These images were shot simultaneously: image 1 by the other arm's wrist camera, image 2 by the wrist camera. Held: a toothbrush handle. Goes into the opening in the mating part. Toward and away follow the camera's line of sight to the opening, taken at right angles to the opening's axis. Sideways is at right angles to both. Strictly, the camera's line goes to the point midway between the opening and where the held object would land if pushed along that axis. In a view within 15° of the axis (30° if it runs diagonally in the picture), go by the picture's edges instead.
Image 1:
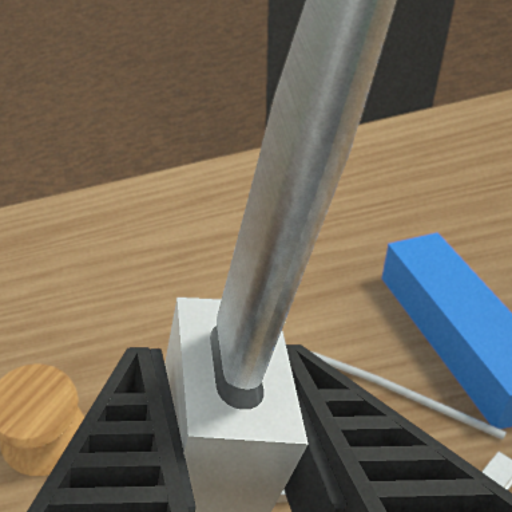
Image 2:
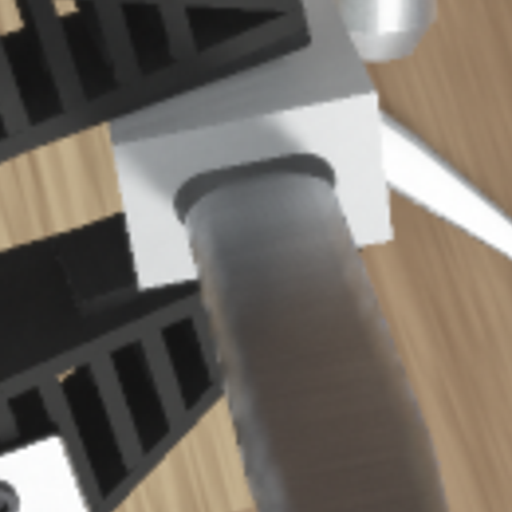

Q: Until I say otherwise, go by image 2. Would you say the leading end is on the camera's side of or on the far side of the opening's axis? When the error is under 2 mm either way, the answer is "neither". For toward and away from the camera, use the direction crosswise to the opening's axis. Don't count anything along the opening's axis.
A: neither

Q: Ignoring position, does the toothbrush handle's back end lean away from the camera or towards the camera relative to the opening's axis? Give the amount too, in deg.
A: 0 deg
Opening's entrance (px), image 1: [236, 363]
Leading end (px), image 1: [233, 362]
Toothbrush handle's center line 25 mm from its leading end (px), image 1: [272, 241]
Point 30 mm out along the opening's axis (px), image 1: [285, 210]
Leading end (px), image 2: [254, 191]
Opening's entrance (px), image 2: [254, 193]
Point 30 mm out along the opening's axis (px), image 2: [313, 379]
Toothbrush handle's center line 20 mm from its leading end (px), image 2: [291, 308]
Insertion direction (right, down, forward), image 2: [-0.03, -0.55, 0.83]
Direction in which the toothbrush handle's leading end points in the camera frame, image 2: [-0.03, -0.55, 0.83]
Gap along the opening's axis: 0.2 mm
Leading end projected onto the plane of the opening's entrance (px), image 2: [254, 190]
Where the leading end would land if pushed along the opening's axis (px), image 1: [233, 363]

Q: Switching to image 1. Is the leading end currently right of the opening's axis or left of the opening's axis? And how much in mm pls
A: 0.3 mm left

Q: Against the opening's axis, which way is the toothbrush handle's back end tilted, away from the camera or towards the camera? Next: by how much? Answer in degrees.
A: 0 deg
